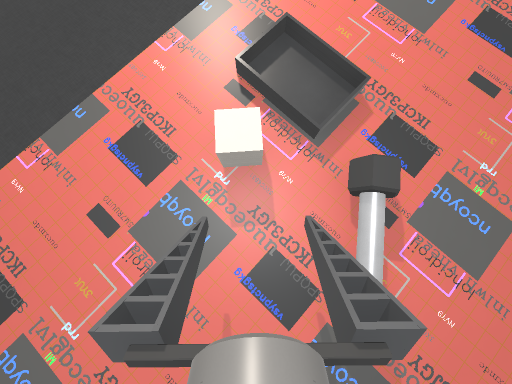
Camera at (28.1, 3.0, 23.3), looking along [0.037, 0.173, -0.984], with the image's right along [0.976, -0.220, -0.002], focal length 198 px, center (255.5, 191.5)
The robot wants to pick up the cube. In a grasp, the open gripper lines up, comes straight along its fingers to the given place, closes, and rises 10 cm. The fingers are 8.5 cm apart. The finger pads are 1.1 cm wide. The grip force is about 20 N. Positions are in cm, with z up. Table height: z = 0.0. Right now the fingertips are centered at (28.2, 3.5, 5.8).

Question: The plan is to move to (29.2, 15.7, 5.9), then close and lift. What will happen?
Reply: The fingers miss it, and close on air.

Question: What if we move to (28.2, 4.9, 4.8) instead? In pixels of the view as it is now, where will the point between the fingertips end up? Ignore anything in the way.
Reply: (253, 207)

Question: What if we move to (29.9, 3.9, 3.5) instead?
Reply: (271, 213)

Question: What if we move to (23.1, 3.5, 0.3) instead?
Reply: (212, 232)

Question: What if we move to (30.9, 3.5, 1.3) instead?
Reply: (279, 217)

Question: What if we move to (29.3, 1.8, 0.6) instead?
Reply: (268, 235)

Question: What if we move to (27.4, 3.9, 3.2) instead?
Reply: (247, 220)

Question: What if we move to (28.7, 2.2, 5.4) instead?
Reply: (264, 234)
